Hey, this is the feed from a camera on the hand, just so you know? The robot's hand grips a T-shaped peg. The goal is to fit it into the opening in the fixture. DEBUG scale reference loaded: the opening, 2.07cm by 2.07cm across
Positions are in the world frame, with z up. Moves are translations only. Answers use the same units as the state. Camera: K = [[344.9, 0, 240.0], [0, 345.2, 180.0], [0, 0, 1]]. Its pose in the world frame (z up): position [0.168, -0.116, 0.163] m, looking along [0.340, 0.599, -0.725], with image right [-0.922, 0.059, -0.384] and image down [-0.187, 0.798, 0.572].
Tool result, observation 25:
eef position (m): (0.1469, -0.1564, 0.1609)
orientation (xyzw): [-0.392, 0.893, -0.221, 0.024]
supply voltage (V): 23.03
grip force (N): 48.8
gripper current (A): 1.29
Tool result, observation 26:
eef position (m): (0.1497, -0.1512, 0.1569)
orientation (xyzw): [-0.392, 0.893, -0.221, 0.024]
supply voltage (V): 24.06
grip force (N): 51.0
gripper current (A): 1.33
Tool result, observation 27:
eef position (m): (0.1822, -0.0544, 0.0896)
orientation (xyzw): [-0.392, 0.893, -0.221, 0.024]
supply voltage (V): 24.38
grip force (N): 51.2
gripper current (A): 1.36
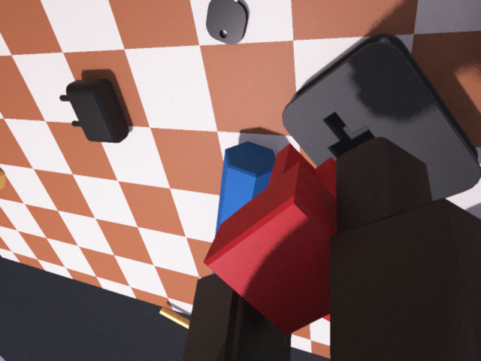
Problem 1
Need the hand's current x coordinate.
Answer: 0.1822
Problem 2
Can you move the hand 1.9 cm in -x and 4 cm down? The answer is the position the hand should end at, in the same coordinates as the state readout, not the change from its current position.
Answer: (0.1632, -0.0544, 0.0496)
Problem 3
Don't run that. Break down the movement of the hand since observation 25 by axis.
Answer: (0.0353, 0.1020, -0.0713)
